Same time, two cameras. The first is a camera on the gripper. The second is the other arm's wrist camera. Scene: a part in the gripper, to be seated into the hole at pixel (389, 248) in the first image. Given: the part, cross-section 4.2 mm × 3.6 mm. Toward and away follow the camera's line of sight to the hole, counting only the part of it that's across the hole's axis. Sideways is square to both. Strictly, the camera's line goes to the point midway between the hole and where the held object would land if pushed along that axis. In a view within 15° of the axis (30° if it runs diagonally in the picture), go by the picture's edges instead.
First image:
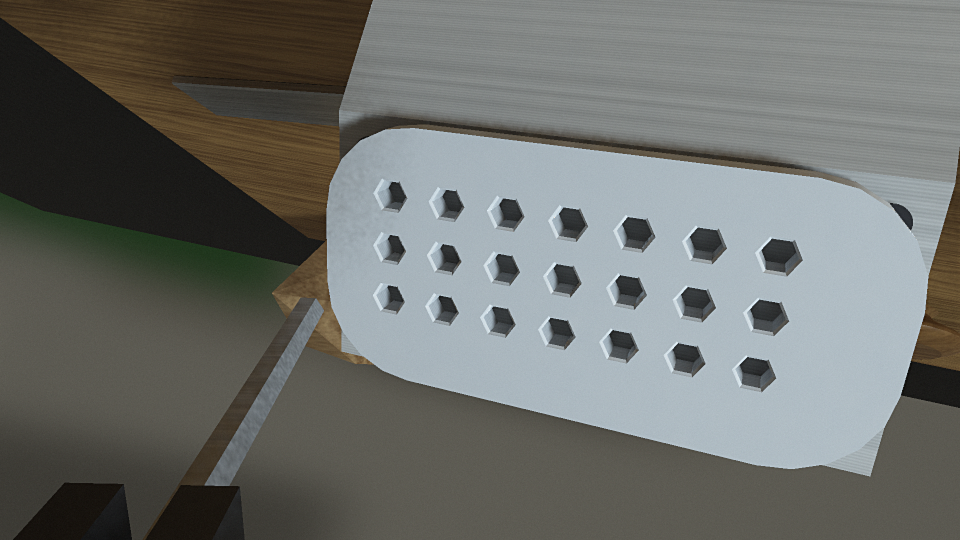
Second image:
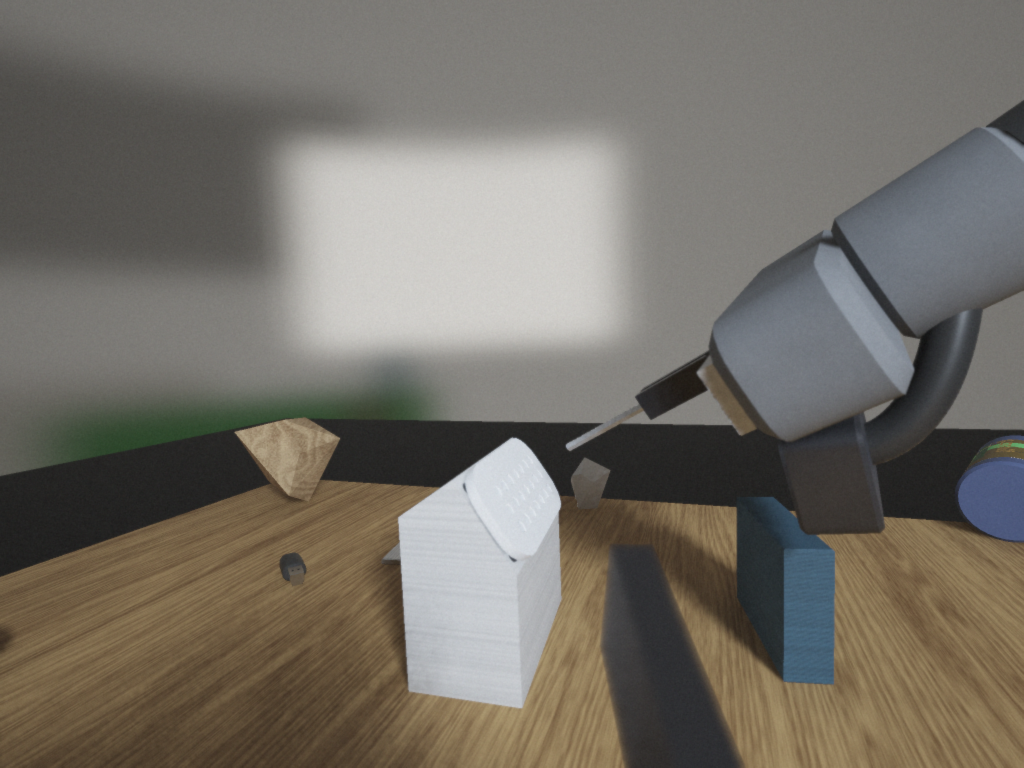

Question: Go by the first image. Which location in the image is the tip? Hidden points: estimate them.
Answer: (309, 309)

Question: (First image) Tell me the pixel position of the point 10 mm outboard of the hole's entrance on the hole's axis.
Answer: (358, 267)

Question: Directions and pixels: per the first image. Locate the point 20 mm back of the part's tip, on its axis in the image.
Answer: (270, 375)

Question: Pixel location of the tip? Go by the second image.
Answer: (568, 447)

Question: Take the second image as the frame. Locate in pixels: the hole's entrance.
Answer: (539, 474)

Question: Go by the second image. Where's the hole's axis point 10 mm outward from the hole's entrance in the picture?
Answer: (555, 464)

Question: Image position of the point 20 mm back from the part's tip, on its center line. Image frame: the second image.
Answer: (598, 431)

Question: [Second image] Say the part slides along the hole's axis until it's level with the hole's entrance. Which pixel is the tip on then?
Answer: (536, 468)

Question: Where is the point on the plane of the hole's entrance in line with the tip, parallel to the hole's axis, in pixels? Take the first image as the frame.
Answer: (378, 265)

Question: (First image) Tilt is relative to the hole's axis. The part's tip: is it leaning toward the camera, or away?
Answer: away

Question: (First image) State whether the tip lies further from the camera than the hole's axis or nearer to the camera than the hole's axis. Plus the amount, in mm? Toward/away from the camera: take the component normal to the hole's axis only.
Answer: 3 mm further

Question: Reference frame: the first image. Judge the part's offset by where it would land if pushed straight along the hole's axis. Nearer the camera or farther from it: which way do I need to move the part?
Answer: Nearer the camera.

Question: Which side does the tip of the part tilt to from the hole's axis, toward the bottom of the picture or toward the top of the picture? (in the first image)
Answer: Up

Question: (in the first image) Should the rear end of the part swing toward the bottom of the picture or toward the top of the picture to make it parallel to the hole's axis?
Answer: Up

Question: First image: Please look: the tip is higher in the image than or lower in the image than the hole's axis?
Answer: Lower

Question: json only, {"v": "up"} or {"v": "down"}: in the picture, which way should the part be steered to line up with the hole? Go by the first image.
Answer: {"v": "up"}

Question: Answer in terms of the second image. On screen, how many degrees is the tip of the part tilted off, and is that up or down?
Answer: 4°, up

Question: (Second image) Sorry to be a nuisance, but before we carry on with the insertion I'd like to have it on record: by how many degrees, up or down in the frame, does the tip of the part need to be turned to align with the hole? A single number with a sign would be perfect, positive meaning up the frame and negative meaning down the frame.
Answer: -4°

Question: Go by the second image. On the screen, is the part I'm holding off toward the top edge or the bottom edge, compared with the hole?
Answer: top

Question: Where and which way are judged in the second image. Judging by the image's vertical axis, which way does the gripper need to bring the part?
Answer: Down
